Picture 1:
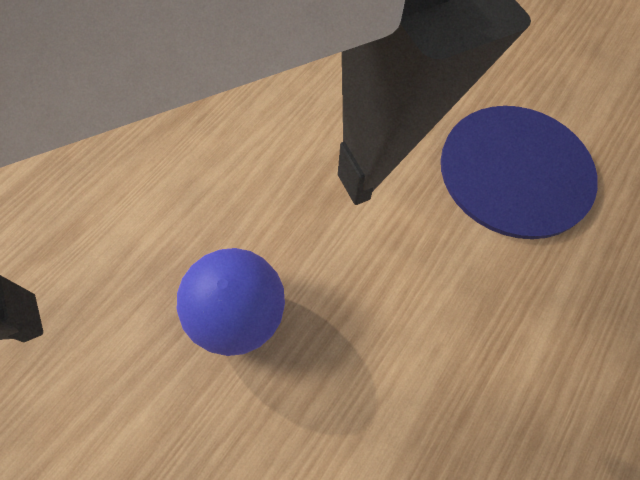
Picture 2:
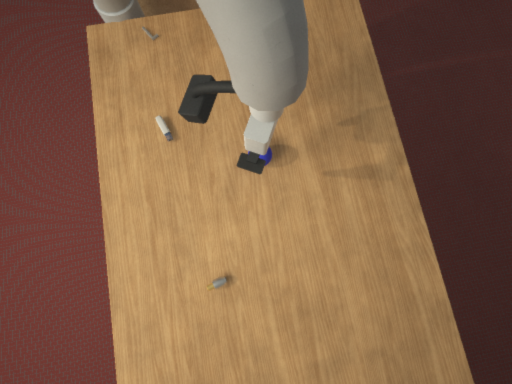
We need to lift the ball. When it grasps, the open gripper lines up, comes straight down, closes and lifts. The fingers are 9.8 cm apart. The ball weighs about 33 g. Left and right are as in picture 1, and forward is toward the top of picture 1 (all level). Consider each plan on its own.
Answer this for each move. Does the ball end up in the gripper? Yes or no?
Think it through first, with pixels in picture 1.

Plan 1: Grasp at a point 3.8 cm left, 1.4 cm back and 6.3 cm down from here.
Open fingertips: [21, 389] and [251, 290]
Their height above the table: 2.9 cm
Way in: a finger hits the ball at [246, 272].
Answer: No

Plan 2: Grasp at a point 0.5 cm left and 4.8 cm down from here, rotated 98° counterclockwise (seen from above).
Open fingertips: [164, 203] and [279, 401]
Their height above the table: 4.4 cm
Way in: clear.
The fingers overlap it by 0.3 cm from their tips.
They meet a corner or a slope.
That's too steep for friction to hold.
Answer: No
